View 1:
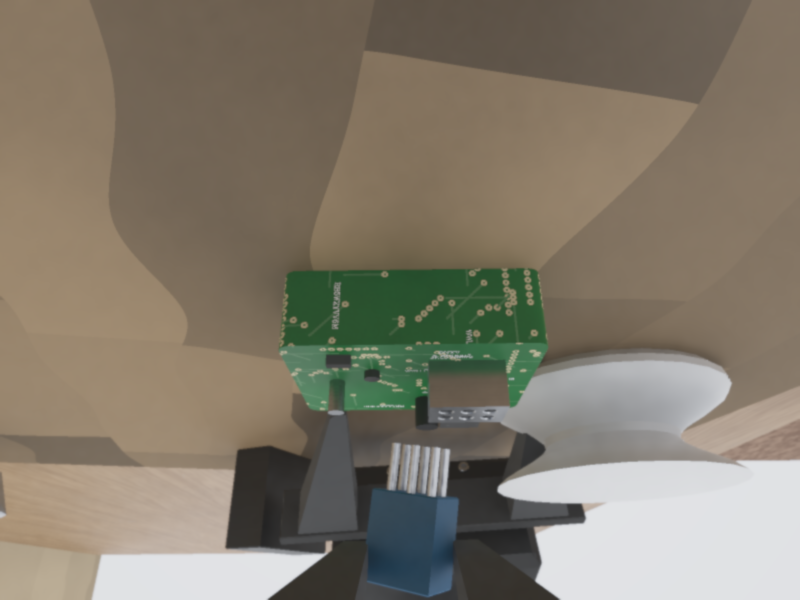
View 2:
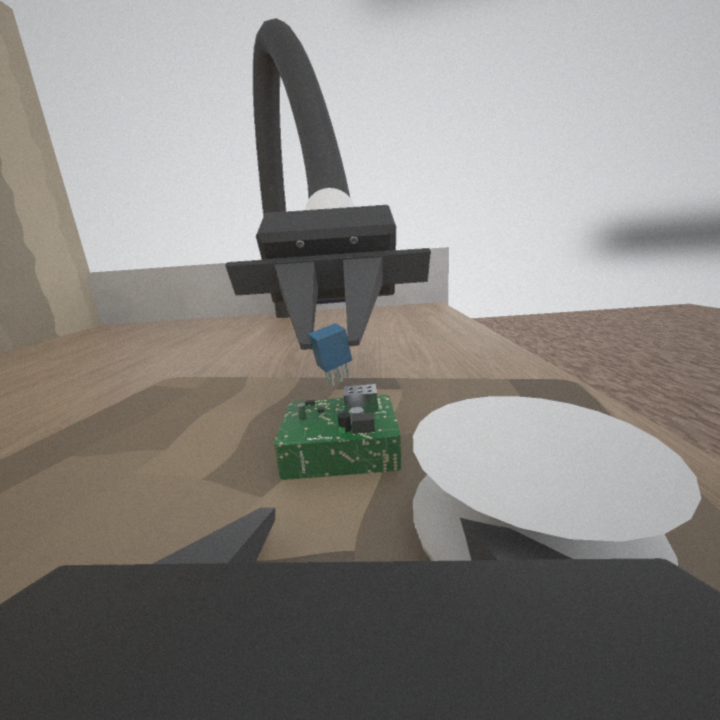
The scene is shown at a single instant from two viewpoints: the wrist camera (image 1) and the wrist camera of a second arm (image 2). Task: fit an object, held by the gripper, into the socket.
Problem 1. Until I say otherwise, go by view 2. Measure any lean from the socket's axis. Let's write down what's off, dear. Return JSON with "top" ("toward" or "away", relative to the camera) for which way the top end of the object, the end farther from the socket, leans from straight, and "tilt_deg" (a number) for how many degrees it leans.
{"top": "toward", "tilt_deg": 12}

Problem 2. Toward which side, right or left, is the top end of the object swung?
left

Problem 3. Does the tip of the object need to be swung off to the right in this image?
No.

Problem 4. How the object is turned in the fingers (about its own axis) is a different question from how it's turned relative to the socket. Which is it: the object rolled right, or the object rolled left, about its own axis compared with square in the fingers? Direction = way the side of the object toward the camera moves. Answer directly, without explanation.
Right

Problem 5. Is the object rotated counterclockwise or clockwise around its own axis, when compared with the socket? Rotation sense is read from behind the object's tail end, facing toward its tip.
Counterclockwise

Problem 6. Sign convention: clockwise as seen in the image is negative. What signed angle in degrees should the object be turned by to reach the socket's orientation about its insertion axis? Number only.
-27

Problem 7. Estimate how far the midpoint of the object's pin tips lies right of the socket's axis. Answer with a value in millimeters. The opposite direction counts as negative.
-11

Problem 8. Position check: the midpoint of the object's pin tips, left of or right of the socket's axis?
Left

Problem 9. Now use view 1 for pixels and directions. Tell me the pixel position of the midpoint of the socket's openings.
(467, 414)

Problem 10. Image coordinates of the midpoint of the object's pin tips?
(421, 446)

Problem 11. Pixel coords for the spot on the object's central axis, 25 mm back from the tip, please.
(408, 563)

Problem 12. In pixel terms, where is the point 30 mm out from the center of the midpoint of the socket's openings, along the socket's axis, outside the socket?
(475, 554)

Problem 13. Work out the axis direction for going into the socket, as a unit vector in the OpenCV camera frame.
[-0.01, -0.88, 0.47]

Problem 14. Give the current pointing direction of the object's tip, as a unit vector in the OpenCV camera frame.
[0.11, -0.95, 0.27]

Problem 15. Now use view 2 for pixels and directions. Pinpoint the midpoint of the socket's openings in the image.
(360, 389)

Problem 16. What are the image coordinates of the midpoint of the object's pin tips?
(338, 379)

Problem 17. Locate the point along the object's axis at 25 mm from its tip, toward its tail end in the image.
(328, 338)

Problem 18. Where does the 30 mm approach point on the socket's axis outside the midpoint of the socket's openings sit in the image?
(356, 336)

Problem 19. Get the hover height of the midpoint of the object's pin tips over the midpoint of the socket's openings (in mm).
7 mm

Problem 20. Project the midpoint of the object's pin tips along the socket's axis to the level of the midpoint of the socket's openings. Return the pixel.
(339, 391)

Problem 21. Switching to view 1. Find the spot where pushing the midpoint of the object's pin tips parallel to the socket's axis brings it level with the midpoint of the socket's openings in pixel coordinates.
(420, 415)
